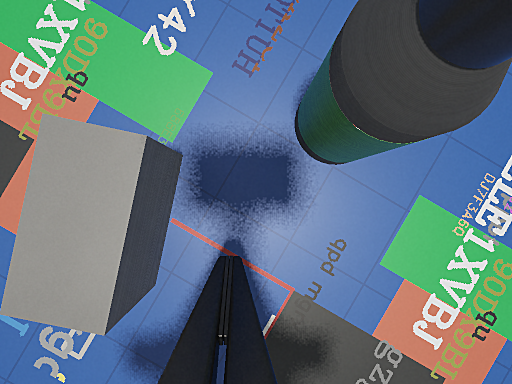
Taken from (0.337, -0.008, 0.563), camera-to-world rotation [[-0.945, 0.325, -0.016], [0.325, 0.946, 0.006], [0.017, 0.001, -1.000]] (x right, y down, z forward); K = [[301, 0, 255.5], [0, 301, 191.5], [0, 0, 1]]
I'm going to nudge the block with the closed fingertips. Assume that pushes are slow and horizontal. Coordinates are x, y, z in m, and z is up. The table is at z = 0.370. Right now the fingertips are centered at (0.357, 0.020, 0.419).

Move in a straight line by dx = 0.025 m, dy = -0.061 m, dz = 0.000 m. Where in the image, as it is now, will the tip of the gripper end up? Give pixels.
(138, 156)

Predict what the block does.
It slides, and turns counterclockwise by about 20° (seen from above).

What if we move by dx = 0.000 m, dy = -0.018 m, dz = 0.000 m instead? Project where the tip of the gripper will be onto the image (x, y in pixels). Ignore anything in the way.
(217, 224)

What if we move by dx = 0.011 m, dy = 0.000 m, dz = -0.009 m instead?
(209, 263)

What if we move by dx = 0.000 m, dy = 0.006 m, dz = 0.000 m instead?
(233, 270)

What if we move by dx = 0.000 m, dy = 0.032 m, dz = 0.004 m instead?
(251, 326)
